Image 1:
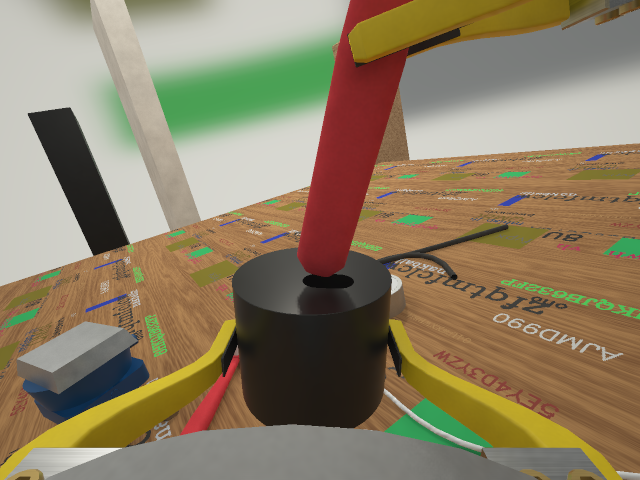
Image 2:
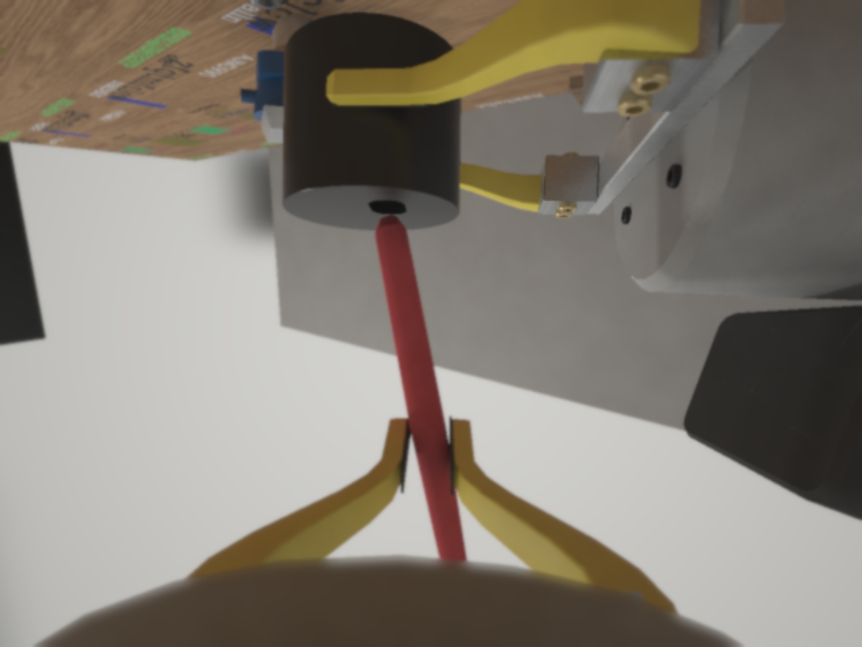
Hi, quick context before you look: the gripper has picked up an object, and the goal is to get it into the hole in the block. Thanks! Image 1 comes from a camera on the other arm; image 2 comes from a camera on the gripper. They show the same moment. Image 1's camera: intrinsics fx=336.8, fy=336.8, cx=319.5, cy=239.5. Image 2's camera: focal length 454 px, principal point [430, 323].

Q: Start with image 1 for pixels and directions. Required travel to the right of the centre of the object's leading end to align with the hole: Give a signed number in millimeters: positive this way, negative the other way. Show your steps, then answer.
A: Leading end at [318, 270], hole at [328, 280]
Gap along the axis ≈ 3.3 mm
Pushed straight in, it lands at [318, 280]
Its miss has a component of 9.8 px to the left
Scale that way ≈ 3.49 px/mm
Offset = 9.8 / 3.49 = 2.8 mm
=> 2.8

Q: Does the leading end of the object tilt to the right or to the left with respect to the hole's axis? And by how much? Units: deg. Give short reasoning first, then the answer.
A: Leading end at [318, 270]
50 mm back along its center line: [365, 79]
If it were straight, that would be at [317, 74]
The difference has a component of 45.9 px to the right
At about 4.55 px/mm, that's 45.9 / 4.55 = 10.1 mm
Its rear end leans asin(10.1 / 50) = 12° that way, so its leading end points to the left
=> left, 12 degrees

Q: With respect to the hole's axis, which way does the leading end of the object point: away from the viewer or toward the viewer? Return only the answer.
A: away
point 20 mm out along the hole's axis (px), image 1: [328, 212]
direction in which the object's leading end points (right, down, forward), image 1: [-0.20, 0.83, 0.53]
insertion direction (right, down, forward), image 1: [0.00, 0.95, 0.32]
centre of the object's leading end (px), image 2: [389, 222]
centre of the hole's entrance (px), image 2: [387, 207]
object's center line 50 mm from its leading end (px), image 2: [425, 410]
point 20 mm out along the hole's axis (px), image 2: [386, 284]
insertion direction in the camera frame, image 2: [0.01, -1.00, 0.00]
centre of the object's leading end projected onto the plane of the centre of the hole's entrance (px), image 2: [389, 210]

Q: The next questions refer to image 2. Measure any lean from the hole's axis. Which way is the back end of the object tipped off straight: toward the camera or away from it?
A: The back end is tipped toward the camera.

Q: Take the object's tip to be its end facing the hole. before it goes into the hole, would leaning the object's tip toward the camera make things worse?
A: no

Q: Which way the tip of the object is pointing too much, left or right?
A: It points too much to the left.

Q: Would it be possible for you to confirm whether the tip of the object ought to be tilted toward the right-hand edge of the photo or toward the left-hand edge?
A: It ought to be tilted toward the right-hand edge.
